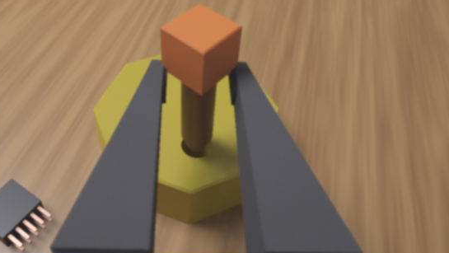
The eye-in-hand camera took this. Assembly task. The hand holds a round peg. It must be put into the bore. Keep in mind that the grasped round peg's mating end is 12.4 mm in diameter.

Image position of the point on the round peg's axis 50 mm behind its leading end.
[200, 49]

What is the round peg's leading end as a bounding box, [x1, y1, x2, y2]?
[187, 137, 204, 151]

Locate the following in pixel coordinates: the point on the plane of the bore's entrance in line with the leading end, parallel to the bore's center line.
[196, 145]

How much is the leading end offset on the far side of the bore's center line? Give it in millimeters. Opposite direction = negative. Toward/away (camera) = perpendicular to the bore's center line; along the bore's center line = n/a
-0.1

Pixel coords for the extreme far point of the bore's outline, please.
[197, 132]

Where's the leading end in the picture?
[196, 144]

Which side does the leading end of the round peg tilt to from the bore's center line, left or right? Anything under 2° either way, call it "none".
none

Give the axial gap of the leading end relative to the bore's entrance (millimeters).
0.2 mm

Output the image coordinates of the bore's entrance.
[196, 145]

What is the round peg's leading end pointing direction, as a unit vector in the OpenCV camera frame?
[-0.01, 0.74, 0.67]

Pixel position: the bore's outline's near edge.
[195, 158]

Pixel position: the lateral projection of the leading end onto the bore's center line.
[196, 144]

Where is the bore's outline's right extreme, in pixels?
[212, 146]

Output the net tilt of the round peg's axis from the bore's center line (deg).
1°
